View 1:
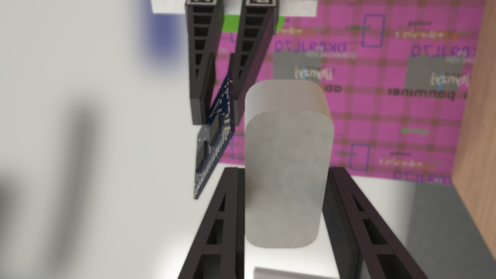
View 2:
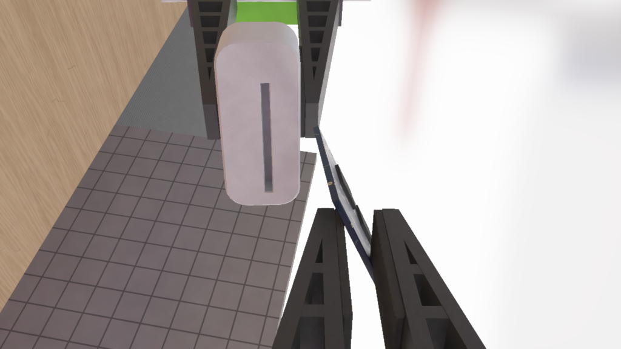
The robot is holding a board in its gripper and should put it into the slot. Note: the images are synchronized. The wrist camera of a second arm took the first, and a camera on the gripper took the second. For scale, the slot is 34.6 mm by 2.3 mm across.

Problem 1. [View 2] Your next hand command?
Tilt the board's tail end 3 degrees left and 3 degrees farther from the camera, pivoting on its leading end. Twist it 24 degrees clockwise, as seen from its tail end. Shift the board 20 mm left and 10 mm closer to the camera. Then slide it straight in.
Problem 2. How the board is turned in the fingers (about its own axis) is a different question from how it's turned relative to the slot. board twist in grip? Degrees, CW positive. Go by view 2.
-24°
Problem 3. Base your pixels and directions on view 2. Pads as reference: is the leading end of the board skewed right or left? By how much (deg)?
6 degrees left
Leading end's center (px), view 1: (212, 168)
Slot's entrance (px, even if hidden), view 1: (275, 160)
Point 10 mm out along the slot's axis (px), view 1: (273, 141)
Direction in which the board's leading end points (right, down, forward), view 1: [0.05, 0.64, -0.77]
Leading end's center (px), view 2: (339, 175)
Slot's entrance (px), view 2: (266, 141)
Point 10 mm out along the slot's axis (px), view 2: (266, 159)
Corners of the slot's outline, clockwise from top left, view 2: (260, 83), (269, 83), (272, 191), (264, 192)
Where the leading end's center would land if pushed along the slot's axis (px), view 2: (337, 164)
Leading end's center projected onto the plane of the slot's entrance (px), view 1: (211, 179)
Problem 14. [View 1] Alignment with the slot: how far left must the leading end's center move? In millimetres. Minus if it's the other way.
-20
